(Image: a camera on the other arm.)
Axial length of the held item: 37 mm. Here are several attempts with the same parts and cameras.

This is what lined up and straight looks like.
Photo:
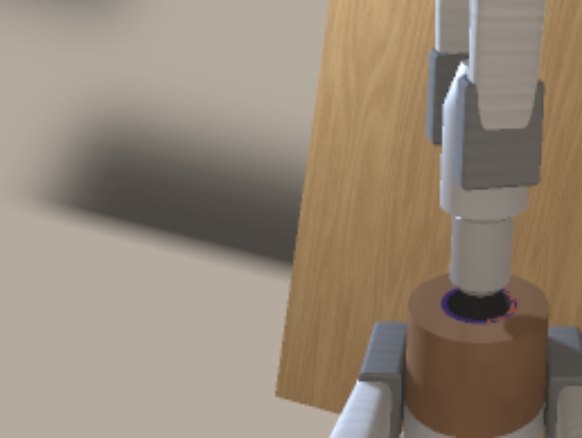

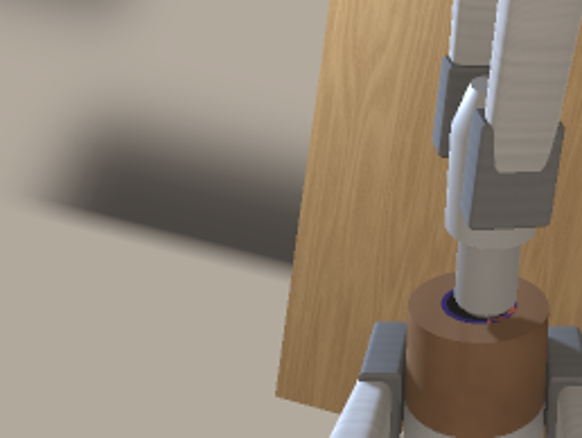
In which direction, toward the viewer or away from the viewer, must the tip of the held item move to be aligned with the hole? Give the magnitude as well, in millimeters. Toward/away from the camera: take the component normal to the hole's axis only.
away, 3 mm
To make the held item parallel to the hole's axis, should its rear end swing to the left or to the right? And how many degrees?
left, 1 deg
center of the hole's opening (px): [479, 303]
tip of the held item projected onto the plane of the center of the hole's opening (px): [484, 313]
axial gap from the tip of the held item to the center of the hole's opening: 2 mm

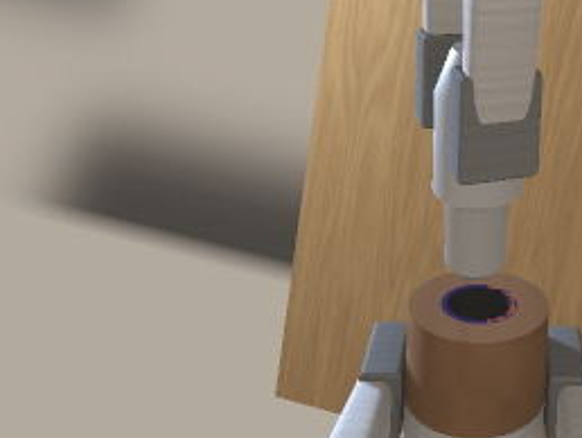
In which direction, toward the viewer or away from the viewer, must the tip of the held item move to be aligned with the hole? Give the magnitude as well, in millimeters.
away, 2 mm
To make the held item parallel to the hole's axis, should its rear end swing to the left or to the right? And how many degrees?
right, 1 deg
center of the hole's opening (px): [479, 303]
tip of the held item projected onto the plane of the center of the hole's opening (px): [473, 308]
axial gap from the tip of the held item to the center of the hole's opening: 7 mm

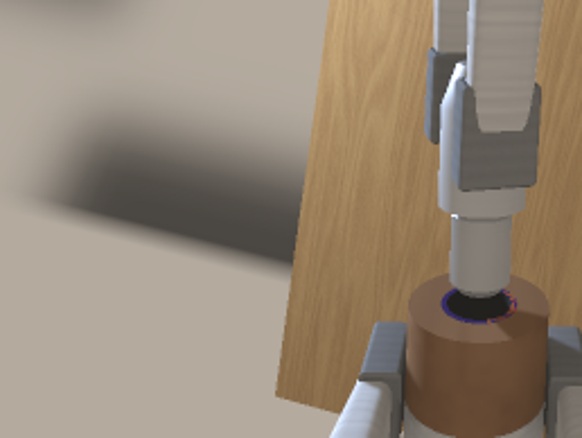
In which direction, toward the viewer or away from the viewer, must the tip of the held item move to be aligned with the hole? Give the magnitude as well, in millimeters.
0 mm
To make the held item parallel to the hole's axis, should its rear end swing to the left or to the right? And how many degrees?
right, 1 deg
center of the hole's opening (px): [479, 303]
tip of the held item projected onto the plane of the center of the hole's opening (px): [479, 303]
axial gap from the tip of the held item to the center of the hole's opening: 3 mm

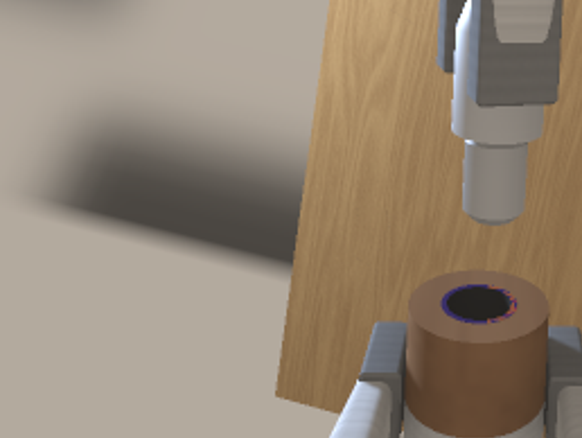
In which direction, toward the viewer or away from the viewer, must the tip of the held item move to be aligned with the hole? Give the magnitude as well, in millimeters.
away, 4 mm
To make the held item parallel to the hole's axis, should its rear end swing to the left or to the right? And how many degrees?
0 deg
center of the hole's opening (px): [479, 303]
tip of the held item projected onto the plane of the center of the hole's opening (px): [488, 316]
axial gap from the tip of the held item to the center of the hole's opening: 16 mm

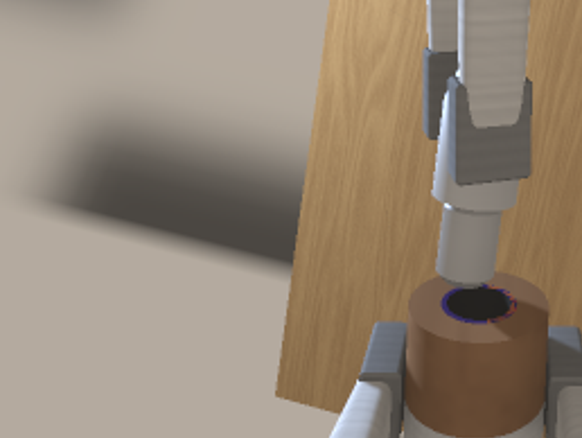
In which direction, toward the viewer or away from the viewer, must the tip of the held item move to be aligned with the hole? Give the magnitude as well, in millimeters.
toward, 3 mm
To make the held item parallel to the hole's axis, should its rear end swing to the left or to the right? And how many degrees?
left, 5 deg
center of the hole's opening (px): [479, 303]
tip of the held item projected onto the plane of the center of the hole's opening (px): [463, 292]
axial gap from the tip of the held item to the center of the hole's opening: 2 mm

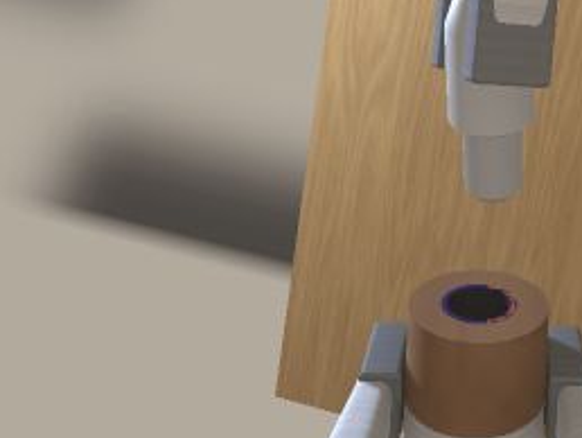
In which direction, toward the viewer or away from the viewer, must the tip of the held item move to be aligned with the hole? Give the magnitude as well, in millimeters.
toward, 5 mm
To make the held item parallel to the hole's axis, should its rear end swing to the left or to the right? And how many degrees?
right, 4 deg
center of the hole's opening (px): [479, 303]
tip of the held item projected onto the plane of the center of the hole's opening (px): [489, 289]
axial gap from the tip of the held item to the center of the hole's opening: 17 mm

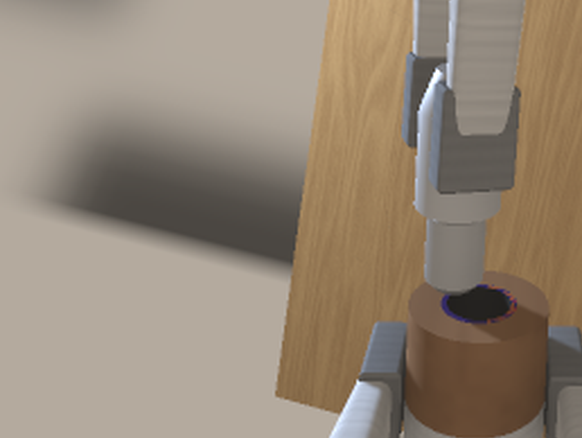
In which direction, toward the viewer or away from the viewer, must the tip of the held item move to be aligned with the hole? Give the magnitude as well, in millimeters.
toward, 3 mm
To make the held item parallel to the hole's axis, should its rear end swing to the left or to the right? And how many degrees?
left, 1 deg
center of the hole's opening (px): [479, 303]
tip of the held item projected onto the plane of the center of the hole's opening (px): [452, 292]
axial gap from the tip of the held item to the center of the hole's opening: 2 mm
